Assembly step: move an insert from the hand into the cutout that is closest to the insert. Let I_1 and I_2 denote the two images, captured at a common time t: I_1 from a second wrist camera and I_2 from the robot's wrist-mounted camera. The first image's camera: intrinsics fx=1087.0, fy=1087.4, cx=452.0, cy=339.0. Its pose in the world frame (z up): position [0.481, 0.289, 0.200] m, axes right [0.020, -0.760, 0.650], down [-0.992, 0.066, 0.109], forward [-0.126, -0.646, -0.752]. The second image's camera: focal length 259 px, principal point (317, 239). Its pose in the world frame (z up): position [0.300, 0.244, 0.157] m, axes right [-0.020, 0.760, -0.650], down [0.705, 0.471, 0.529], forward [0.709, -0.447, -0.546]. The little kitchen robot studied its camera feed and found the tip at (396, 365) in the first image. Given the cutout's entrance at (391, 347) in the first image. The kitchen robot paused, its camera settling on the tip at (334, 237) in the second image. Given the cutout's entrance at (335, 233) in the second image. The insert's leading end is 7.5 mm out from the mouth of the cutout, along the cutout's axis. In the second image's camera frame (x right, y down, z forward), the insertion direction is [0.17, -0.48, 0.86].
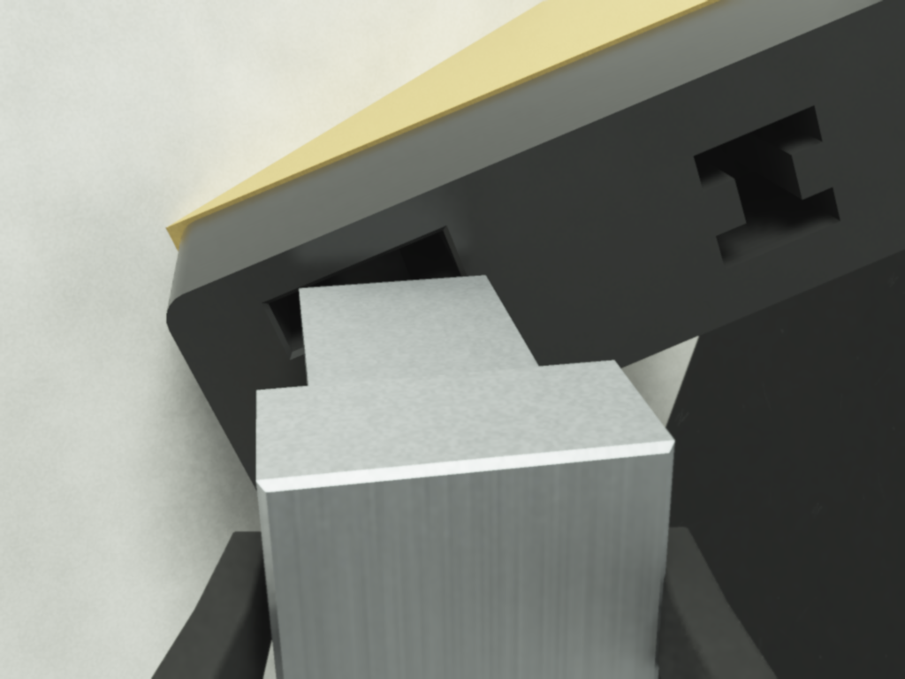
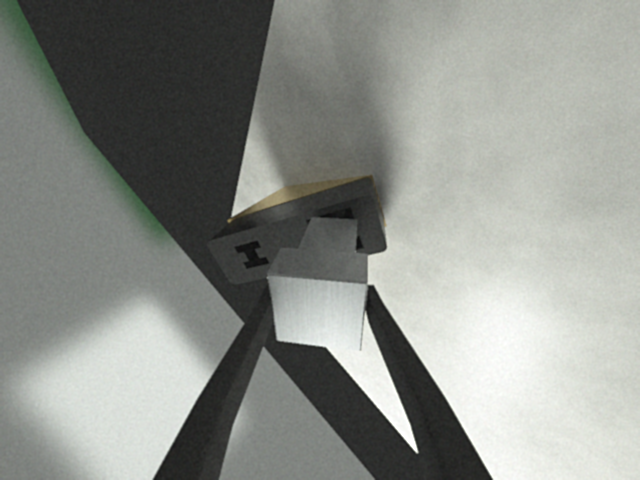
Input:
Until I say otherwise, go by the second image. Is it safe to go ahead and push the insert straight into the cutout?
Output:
Not yet. Twist the insert 20 degrees counterclockwise, as seen from its rear end. Then slide it straight in.
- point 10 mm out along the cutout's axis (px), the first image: (397, 368)
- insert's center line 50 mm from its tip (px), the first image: (433, 493)
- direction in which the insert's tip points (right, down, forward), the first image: [-0.16, -0.38, 0.91]
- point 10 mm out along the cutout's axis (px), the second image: (333, 239)
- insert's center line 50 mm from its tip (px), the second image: (325, 274)
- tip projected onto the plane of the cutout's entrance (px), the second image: (335, 233)
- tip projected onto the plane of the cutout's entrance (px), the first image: (391, 349)
